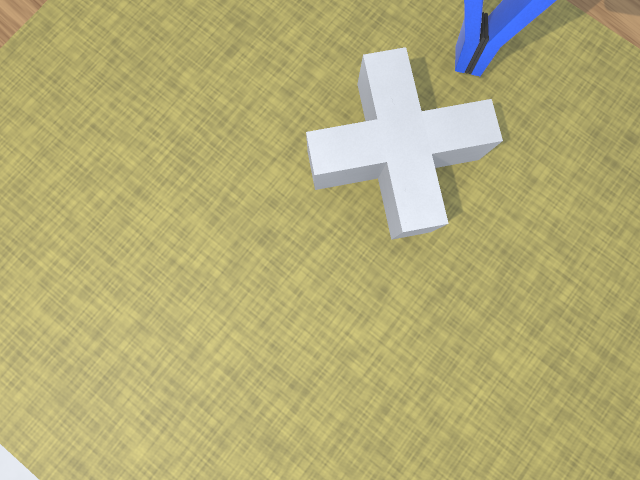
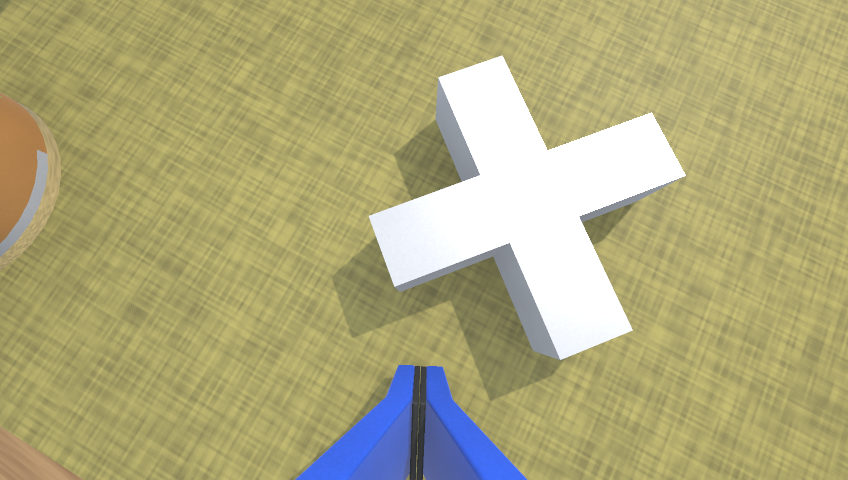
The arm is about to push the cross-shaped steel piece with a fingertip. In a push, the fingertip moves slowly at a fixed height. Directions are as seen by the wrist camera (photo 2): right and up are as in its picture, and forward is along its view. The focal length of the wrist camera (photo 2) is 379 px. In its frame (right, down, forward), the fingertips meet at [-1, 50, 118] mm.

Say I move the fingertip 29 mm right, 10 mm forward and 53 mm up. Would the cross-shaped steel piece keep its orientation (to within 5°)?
Yes.
